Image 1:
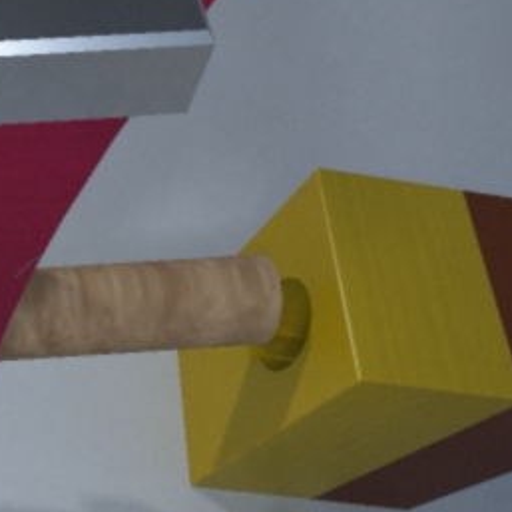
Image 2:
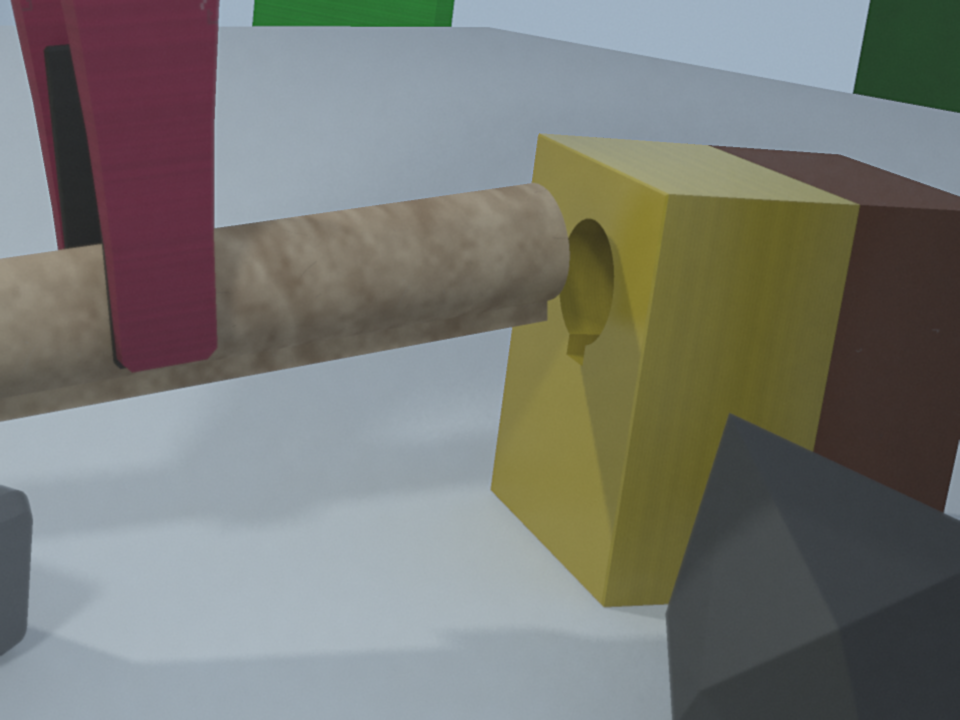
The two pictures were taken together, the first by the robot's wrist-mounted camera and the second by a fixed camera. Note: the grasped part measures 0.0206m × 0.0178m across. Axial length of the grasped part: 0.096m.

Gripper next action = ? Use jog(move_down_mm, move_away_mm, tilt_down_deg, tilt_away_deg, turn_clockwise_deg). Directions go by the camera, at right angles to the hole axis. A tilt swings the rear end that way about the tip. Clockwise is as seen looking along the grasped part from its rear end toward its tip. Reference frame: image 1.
jog(4.3, 3.8, -11, -3, 1)
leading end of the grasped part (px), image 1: [259, 299]
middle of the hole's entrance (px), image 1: [281, 324]
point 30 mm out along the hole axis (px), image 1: [141, 305]
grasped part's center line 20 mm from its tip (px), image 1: [159, 305]
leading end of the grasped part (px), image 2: [538, 242]
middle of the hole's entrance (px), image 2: [585, 282]
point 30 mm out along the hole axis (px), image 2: [398, 275]
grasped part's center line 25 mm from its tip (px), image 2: [387, 266]
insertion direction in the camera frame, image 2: [0.93, 0.01, 0.38]
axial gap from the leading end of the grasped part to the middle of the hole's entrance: 8 mm
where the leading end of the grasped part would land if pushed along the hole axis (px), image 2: [587, 244]
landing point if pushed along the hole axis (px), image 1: [296, 304]

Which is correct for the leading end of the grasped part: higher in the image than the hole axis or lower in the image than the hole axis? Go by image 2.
higher
